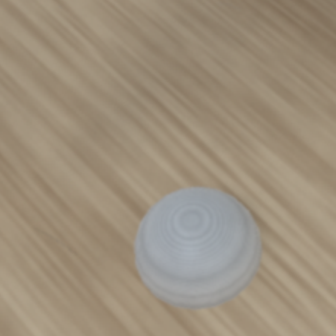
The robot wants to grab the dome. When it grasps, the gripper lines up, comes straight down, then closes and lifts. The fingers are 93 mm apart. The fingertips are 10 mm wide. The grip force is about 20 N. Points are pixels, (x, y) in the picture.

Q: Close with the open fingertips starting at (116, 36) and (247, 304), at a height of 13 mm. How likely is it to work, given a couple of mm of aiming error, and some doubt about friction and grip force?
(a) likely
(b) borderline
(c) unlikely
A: c
